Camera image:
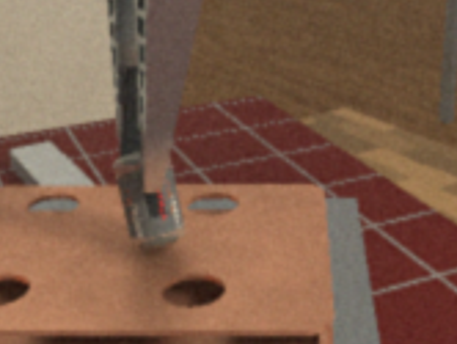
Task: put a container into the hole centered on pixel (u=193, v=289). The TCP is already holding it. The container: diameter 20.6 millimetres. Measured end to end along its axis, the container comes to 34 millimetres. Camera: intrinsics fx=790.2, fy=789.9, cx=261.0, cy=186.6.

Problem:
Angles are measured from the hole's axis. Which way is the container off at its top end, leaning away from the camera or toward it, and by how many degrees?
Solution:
Away from the camera, 14°
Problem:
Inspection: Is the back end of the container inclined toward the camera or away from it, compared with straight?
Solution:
The back end is inclined 14° away from the camera.
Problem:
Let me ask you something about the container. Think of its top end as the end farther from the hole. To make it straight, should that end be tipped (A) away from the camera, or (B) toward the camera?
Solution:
B
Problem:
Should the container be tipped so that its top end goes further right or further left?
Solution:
right
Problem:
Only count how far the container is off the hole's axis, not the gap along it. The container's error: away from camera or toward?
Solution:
Away from the camera.
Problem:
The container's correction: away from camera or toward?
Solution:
Toward the camera.
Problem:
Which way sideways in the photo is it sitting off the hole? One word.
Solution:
left
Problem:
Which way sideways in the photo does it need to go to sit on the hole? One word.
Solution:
right
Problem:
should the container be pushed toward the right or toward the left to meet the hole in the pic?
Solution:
toward the right
